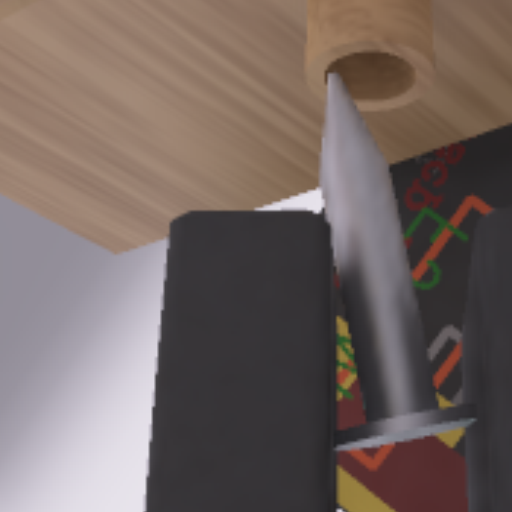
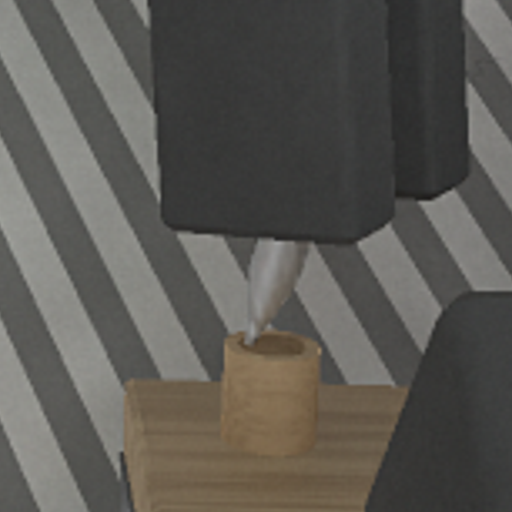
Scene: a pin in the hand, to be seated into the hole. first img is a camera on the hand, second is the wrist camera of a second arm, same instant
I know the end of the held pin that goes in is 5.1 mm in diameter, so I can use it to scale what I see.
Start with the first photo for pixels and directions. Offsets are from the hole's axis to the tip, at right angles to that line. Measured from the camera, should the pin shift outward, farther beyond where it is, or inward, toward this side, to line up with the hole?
Outward

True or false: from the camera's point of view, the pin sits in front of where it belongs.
True

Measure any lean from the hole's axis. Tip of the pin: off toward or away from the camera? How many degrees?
Toward, 13°

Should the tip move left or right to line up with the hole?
right

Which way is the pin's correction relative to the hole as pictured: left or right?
Right

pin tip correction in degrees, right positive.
11

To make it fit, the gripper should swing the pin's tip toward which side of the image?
Right
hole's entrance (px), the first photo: (370, 77)
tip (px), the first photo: (333, 74)
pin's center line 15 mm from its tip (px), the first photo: (373, 269)
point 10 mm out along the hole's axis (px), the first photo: (371, 194)
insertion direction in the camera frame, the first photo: [0.00, -0.82, 0.58]
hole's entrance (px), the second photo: (272, 345)
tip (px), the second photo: (249, 344)
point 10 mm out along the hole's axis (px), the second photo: (276, 252)
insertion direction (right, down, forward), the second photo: [0.00, 0.98, 0.18]
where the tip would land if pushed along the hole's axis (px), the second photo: (249, 349)
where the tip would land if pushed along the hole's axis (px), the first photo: (333, 68)

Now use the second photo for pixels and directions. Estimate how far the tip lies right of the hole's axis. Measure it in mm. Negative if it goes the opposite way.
-2

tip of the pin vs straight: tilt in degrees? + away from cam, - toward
-5°
